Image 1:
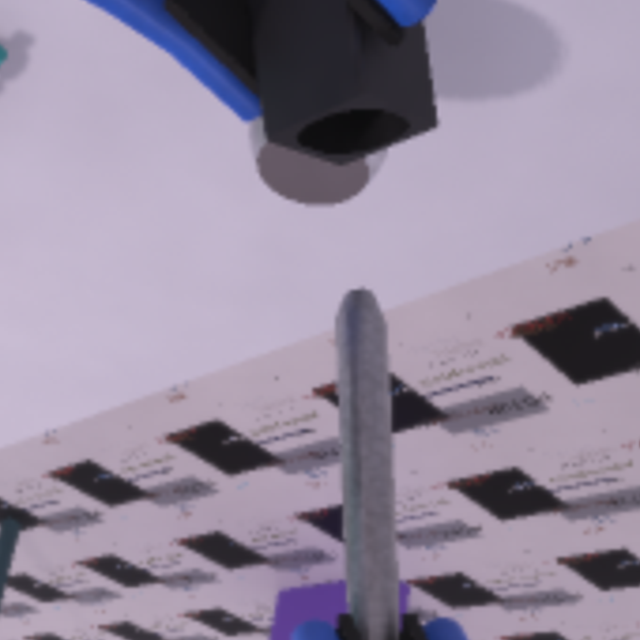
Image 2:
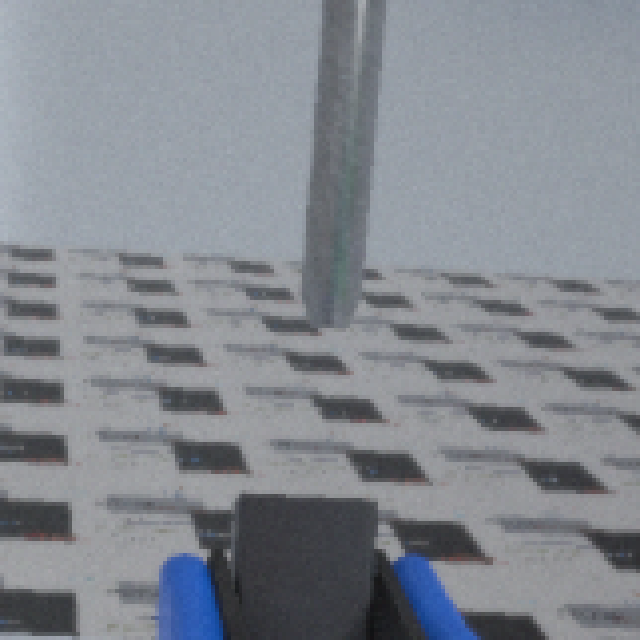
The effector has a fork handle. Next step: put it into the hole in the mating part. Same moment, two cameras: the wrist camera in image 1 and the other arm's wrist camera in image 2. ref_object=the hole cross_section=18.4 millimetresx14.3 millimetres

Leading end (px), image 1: [360, 297]
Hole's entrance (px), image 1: [353, 132]
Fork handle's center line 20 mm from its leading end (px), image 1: [365, 429]
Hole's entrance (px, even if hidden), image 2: [301, 502]
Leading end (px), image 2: [328, 327]
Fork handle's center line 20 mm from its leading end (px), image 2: [340, 175]
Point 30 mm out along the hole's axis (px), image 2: [313, 282]
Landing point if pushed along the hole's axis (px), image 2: [319, 502]
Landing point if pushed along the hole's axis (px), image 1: [337, 137]
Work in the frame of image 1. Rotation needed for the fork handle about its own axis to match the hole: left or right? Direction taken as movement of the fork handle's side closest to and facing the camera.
Left
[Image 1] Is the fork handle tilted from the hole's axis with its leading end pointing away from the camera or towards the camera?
Away
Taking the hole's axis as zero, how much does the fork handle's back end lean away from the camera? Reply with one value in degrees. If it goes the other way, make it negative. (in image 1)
-8.8
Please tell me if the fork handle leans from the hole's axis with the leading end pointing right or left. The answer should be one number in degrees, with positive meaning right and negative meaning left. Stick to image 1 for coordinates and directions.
+5.3
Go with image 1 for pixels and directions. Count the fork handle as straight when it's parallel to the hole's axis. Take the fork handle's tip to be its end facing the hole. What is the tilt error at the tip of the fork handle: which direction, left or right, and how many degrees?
Right, 5.3°
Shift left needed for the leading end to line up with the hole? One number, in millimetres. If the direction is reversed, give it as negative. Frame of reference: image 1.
-2
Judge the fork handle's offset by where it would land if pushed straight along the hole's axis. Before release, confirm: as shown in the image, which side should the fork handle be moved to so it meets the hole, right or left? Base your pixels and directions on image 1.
Right
